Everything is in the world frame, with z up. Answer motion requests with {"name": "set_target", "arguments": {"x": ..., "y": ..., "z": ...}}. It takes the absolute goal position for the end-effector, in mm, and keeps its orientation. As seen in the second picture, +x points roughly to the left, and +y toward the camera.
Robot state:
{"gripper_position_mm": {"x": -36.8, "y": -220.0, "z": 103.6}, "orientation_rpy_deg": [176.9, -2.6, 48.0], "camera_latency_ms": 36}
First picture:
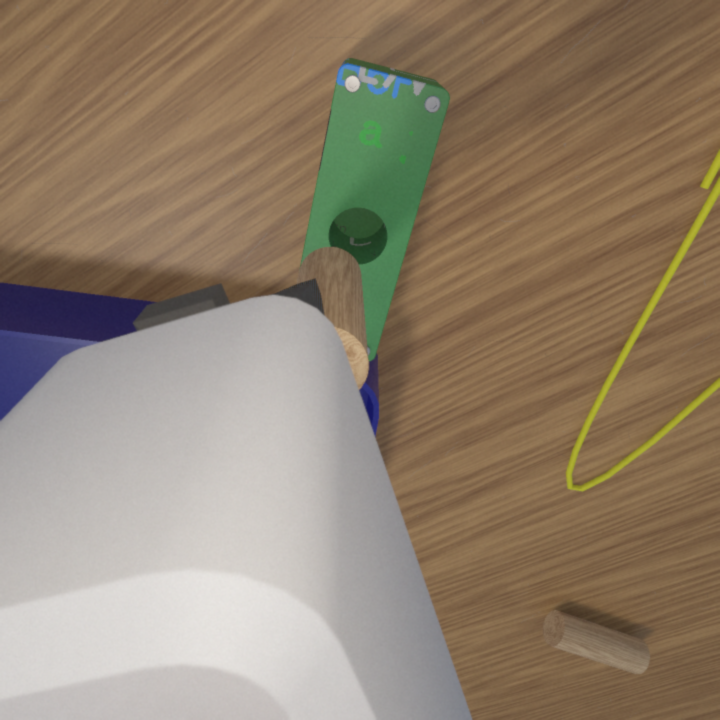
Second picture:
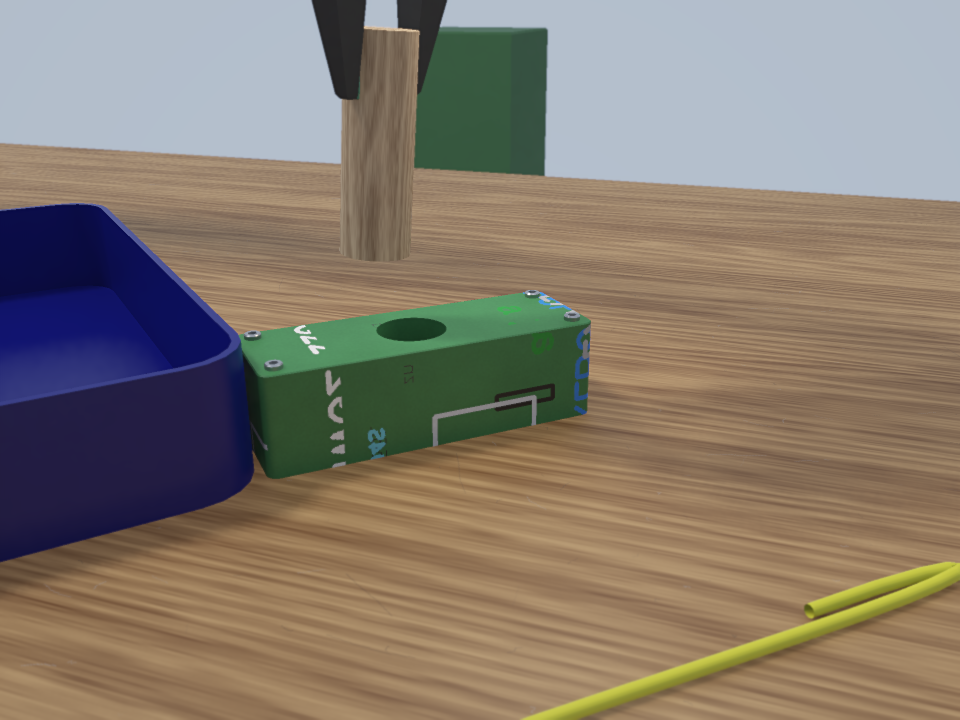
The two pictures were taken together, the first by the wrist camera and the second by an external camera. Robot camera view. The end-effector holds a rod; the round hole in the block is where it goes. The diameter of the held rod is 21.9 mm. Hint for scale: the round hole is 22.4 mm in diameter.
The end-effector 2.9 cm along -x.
{"name": "set_target", "arguments": {"x": -65.8, "y": -220.0, "z": 103.6}}
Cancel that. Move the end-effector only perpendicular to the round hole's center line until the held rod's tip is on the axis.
{"name": "set_target", "arguments": {"x": -47.1, "y": -215.4, "z": 103.6}}
